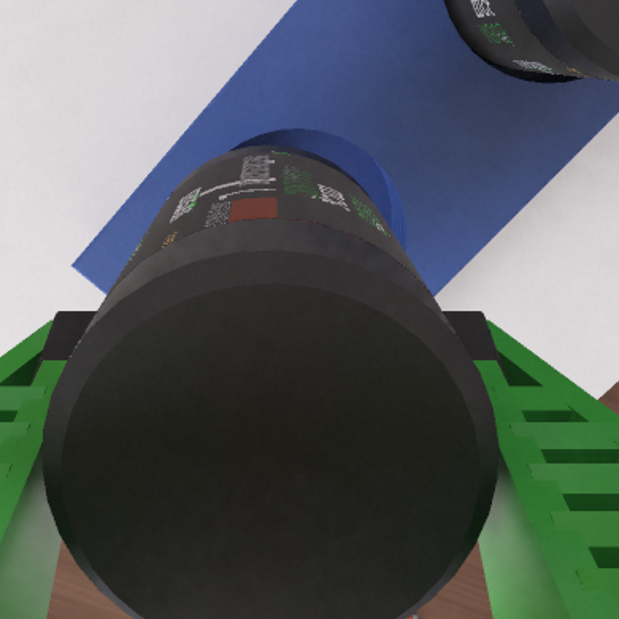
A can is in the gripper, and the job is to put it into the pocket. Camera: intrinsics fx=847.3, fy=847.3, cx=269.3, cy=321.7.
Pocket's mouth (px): (295, 242)
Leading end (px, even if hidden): (269, 264)
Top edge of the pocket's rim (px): (296, 128)
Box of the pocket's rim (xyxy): [184, 129, 406, 346]
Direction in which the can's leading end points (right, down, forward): [0.00, -0.32, 0.95]
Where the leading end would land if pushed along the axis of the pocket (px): (269, 232)
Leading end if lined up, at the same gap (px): (300, 276)
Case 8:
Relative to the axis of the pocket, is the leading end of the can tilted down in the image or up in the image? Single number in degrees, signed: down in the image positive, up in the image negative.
0
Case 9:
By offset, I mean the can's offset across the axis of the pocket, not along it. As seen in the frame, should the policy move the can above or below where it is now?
Below
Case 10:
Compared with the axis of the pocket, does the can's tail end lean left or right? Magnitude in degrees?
0°
